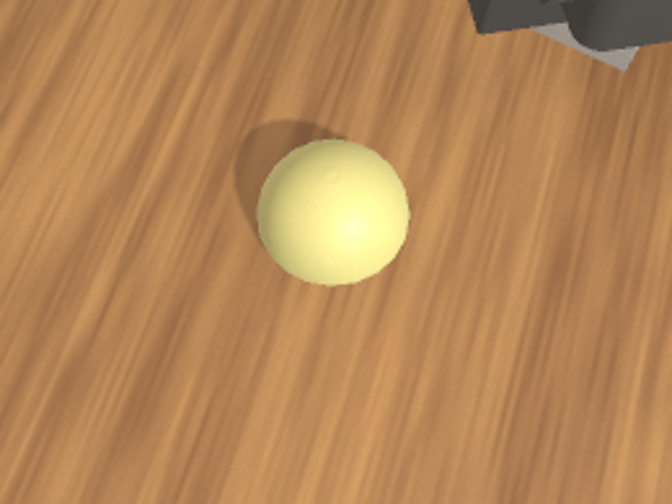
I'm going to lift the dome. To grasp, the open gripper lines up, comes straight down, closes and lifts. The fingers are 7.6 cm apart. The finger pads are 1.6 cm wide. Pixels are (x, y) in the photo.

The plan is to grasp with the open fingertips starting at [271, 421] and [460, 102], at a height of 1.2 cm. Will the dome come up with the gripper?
No.
